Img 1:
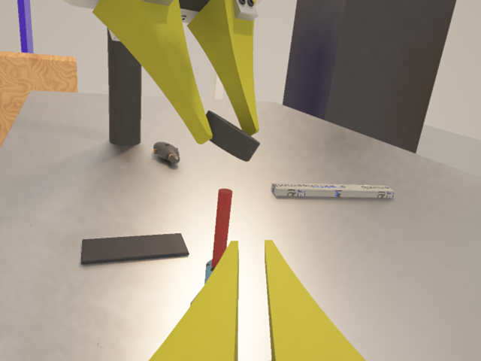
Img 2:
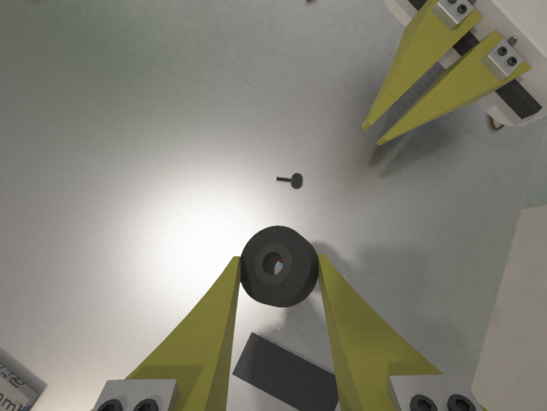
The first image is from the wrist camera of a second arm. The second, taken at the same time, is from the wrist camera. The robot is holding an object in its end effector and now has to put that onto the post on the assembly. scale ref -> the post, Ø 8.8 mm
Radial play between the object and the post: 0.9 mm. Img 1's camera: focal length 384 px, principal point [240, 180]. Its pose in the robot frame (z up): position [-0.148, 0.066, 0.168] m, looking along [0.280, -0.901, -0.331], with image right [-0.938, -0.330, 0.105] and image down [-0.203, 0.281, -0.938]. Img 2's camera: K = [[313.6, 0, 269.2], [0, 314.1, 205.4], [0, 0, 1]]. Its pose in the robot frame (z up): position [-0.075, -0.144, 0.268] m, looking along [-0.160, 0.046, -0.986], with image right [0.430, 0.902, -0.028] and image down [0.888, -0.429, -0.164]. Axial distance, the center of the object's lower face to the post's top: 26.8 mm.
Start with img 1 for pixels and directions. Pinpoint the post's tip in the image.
[225, 190]
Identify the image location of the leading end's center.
[222, 145]
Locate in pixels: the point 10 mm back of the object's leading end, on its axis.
[231, 131]
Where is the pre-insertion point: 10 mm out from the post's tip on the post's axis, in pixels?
[227, 175]
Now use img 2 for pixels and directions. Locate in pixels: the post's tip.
[284, 256]
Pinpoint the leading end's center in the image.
[284, 269]
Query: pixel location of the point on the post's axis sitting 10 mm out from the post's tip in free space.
[284, 255]
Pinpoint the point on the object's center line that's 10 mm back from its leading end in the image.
[275, 264]
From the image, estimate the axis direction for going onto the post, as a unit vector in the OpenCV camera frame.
[0.03, 0.16, 0.99]
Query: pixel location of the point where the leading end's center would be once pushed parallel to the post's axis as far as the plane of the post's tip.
[283, 267]
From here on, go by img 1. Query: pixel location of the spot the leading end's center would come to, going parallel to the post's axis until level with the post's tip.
[218, 187]
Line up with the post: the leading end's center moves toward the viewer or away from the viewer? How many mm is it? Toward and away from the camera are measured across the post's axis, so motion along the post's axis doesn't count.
Toward, 5 mm
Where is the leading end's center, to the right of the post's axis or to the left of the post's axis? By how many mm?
Left, 4 mm
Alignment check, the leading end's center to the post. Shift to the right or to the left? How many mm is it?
Right, 4 mm
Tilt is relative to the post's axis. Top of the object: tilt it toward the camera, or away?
Toward
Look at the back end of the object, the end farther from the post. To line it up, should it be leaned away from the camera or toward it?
Toward it
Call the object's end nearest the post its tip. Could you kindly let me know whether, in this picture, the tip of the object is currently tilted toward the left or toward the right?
The tip is tilted toward the left.
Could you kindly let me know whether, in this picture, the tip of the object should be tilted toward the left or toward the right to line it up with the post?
The tip should be tilted toward the right.
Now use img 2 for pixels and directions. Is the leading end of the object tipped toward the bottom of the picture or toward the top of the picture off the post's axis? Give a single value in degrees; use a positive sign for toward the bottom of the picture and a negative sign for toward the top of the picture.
+13
